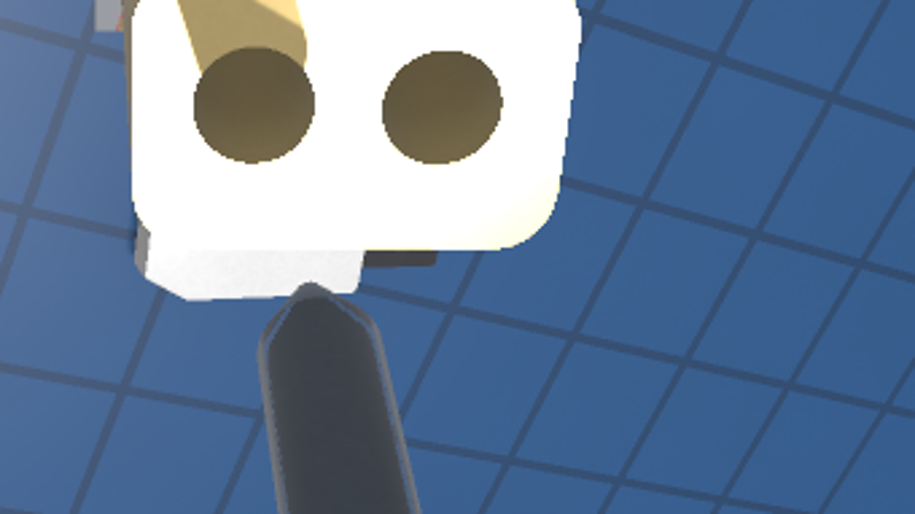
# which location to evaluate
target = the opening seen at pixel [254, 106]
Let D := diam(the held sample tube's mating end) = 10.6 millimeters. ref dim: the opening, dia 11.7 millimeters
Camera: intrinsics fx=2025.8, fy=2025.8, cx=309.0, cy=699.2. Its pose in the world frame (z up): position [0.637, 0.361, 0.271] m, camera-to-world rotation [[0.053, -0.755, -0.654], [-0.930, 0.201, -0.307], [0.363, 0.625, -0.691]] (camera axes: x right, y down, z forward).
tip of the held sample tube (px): (309, 295)
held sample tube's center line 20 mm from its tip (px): (332, 422)
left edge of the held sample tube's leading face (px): (294, 297)
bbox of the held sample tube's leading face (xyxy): [294, 281, 324, 308]
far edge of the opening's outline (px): (263, 162)
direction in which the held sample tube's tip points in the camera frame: [-0.09, -0.66, 0.75]
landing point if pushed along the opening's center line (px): (285, 163)

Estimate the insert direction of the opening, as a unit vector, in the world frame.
[0.00, -0.28, -0.96]

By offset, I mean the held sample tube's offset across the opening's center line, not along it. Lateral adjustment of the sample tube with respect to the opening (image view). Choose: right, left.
Left

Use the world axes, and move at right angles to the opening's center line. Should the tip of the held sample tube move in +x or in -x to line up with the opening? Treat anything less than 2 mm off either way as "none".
+x

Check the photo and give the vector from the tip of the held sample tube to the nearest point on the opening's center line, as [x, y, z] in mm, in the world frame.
[5.8, 3.1, -0.9]

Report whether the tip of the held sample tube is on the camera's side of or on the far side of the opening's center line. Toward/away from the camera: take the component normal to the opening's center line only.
far side

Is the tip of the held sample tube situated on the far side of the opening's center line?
yes

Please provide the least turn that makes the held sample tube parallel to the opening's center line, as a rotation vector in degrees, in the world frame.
[0, 0, 0]
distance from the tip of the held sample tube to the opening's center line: 7 mm
